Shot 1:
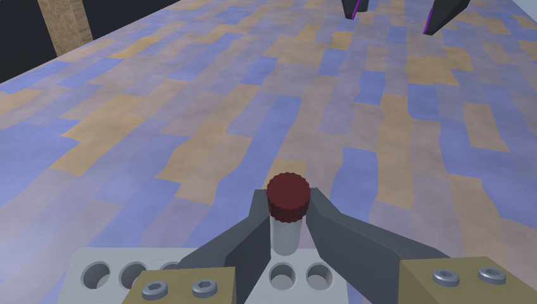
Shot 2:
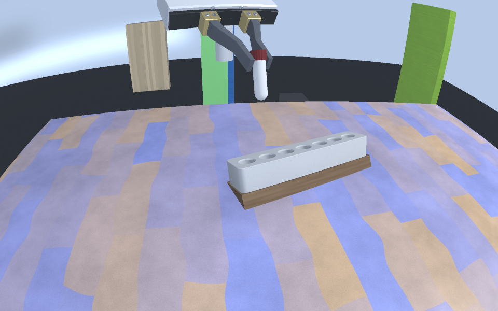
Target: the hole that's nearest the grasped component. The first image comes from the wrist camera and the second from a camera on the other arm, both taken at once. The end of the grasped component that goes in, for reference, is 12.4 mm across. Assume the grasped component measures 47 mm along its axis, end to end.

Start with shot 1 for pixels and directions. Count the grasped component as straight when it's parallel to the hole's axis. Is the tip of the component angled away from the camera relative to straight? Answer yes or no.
no
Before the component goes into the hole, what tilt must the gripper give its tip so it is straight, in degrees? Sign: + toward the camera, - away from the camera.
-3°
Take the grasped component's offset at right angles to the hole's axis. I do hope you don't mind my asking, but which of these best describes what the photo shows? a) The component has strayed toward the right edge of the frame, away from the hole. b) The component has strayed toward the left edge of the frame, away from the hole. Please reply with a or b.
b
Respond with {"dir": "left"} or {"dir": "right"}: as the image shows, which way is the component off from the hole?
{"dir": "left"}
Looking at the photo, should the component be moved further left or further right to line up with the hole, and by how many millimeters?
Further right, 1 mm
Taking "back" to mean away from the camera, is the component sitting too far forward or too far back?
too far forward
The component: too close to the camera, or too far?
Too close
